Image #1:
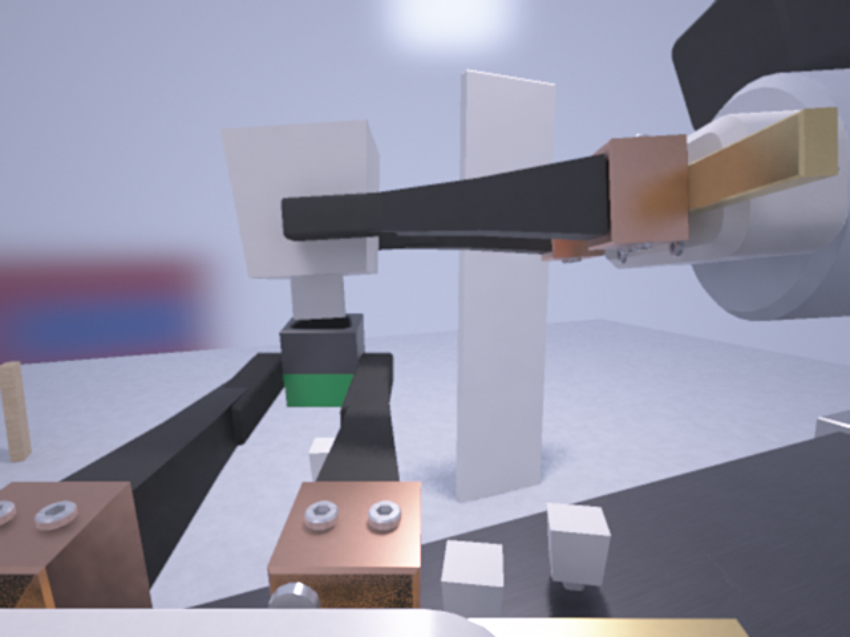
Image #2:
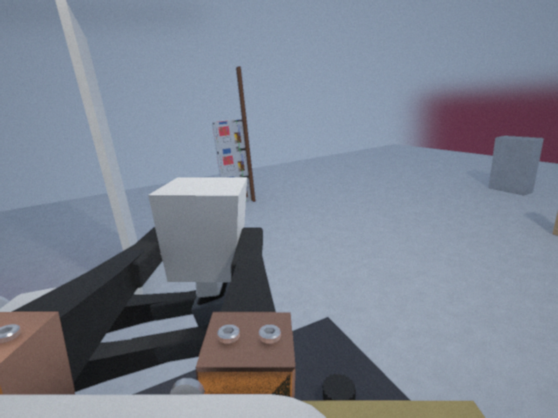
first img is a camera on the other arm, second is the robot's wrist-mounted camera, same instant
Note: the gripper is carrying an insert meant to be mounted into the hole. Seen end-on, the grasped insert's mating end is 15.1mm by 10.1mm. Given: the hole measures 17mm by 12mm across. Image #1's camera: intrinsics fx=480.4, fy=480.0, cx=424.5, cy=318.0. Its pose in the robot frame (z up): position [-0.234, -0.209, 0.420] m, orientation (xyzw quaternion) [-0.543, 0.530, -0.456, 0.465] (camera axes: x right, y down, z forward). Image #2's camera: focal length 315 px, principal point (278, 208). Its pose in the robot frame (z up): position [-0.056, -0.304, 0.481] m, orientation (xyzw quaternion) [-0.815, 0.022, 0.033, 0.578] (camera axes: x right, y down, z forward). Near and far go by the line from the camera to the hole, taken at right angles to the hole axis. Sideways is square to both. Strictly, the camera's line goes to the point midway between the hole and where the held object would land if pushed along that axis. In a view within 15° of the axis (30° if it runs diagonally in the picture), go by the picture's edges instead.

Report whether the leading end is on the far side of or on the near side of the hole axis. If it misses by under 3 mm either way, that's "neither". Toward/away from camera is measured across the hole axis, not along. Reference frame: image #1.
neither
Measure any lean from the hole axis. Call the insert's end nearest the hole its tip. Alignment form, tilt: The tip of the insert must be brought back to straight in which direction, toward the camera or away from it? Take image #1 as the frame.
The tip must be brought back 15° away from the camera.
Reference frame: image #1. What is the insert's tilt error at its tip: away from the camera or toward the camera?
The tip is off by 15° toward the camera.
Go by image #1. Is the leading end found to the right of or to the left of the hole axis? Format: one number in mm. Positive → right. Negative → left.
0
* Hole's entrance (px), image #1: (323, 321)
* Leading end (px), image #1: (322, 317)
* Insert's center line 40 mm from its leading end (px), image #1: (312, 178)
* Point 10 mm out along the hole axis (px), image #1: (321, 288)
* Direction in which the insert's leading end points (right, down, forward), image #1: [0.06, 1.00, 0.07]
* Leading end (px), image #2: (210, 288)
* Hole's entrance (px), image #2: (213, 291)
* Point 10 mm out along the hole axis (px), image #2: (206, 273)
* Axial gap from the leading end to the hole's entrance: 2 mm
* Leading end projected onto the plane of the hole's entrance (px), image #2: (211, 291)
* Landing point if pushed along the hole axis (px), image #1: (322, 322)
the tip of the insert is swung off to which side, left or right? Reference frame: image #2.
left
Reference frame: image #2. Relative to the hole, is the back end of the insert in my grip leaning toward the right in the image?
Yes
